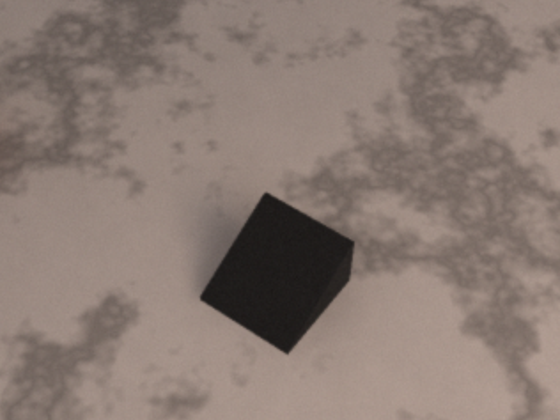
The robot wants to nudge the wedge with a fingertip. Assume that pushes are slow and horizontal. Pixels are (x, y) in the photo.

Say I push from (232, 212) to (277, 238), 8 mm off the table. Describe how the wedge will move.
It slides, and turns clockwise by about 10° (seen from above).
